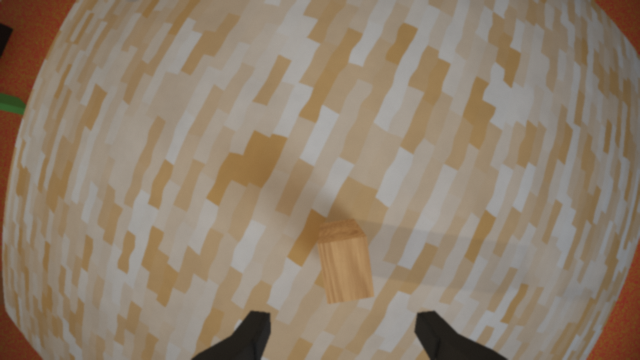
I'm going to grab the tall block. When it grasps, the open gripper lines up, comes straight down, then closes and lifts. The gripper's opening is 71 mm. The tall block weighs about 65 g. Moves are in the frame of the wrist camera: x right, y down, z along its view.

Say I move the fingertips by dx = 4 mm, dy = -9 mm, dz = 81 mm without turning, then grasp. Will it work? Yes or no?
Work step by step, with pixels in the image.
Open fingertips: [294, 259] and [387, 260]
Their height above the table: 50 mm
Way in: clear.
The fingers overlap it by 33 mm from their tips.
Width at the pads: 32 mm
Once gripped, the pads press on it about 10° from head-on.
Weight: about 65 g
Center of mass: [343, 254], 3 mm horizontally from the middle of where it's gripped
The pads can hold that.
Answer: Yes
